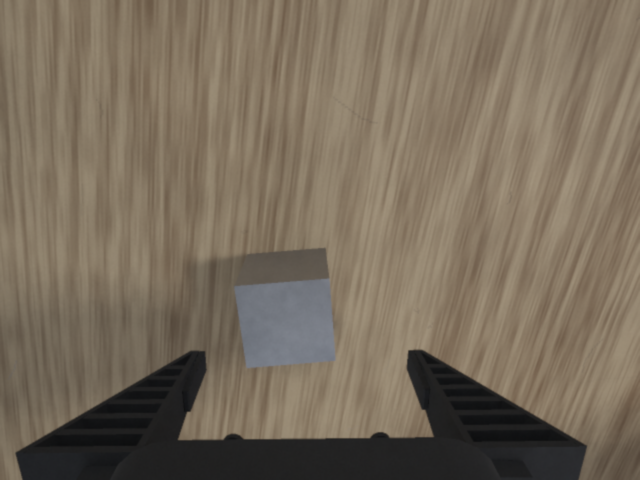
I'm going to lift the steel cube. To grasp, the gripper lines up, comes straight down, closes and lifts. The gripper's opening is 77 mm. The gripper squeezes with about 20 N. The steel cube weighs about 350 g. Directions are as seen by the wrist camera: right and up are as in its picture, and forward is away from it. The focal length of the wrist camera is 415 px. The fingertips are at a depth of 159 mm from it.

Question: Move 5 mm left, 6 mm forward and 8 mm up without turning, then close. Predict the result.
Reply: It's held firmly, and lifts cleanly.

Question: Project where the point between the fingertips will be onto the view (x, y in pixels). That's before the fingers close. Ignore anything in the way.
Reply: [295, 334]

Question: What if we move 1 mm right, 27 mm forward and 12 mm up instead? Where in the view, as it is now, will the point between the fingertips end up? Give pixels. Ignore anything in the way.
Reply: [310, 316]

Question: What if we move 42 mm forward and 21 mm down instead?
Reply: [309, 377]
